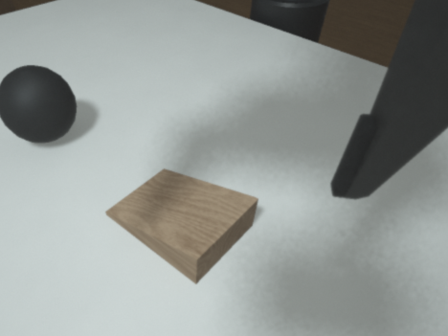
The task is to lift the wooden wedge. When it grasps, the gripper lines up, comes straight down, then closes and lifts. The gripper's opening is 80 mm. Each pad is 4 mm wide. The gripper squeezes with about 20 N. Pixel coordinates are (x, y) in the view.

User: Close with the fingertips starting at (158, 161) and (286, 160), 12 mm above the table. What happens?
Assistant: The fingers miss it, and close on air.
